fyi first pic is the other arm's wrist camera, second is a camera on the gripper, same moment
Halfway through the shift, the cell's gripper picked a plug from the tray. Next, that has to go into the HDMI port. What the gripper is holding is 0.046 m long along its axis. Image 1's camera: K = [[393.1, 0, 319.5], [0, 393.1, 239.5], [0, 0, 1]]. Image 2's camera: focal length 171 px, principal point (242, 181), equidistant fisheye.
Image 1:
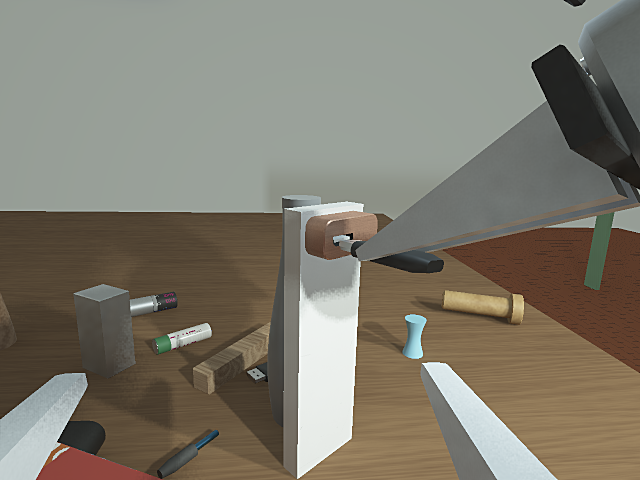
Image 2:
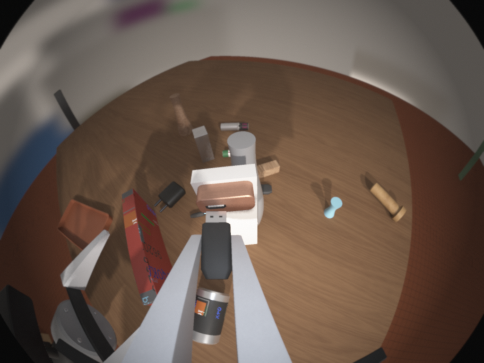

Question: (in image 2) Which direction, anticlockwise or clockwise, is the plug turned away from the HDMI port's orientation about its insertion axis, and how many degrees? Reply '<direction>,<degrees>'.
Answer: clockwise,8
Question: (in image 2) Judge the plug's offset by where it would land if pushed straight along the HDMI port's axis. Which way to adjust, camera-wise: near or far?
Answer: Near.
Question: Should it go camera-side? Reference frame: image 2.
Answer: Yes.
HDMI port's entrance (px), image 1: (343, 239)
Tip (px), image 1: (348, 244)
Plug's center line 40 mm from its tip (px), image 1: (423, 263)
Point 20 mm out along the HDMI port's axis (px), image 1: (376, 247)
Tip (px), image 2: (216, 212)
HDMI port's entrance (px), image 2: (216, 207)
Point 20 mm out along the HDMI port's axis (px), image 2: (215, 233)
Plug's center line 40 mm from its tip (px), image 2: (216, 270)
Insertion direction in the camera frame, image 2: [-0.06, -0.78, 0.62]
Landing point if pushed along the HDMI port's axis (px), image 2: (216, 208)
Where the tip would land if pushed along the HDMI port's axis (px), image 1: (343, 243)
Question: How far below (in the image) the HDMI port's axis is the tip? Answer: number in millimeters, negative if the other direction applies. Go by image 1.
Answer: 2
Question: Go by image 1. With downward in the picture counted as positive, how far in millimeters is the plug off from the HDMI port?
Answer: +2 mm
